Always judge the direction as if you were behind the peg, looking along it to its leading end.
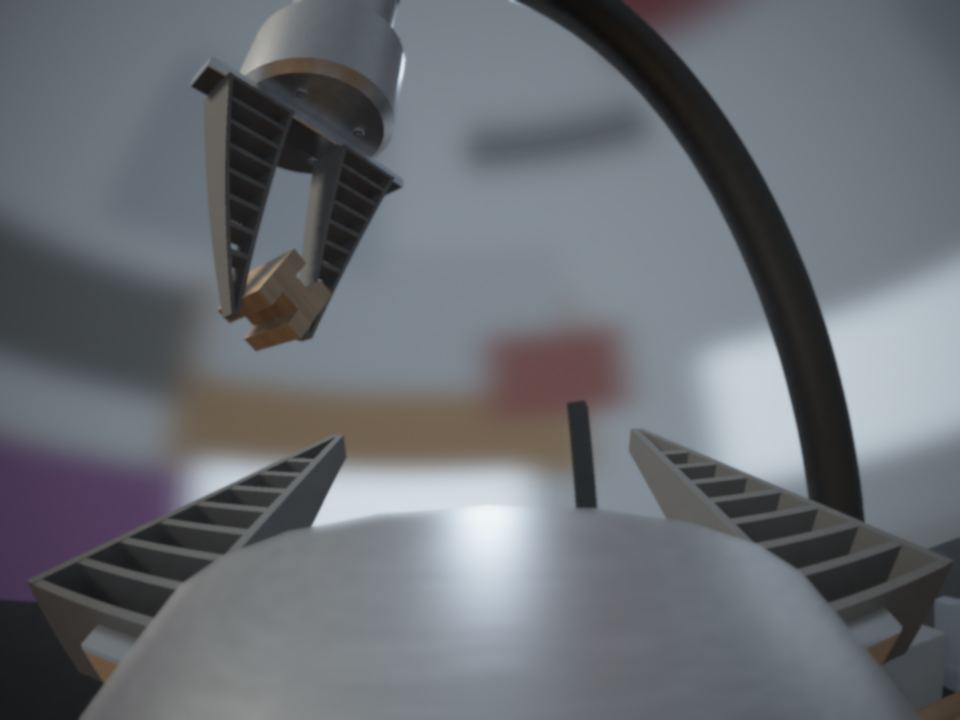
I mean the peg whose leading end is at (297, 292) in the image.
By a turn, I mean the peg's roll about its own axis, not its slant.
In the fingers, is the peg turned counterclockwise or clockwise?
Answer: counterclockwise
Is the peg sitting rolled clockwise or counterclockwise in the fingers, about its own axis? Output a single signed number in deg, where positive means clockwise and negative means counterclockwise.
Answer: -30.1
